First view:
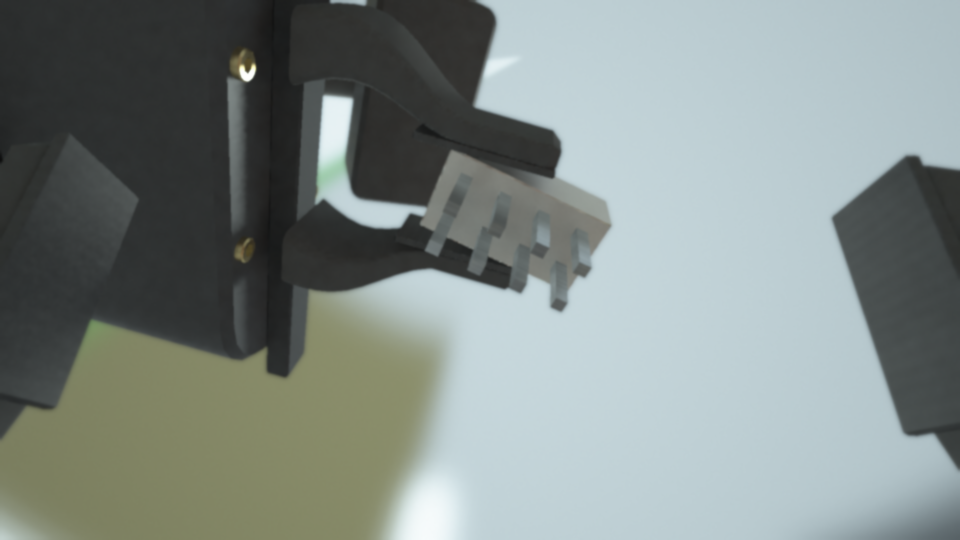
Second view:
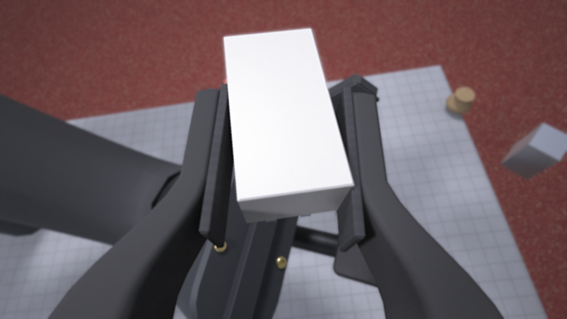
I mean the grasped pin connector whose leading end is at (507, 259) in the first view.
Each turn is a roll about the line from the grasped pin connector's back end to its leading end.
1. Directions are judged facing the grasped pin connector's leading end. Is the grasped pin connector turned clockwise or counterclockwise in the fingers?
Clockwise
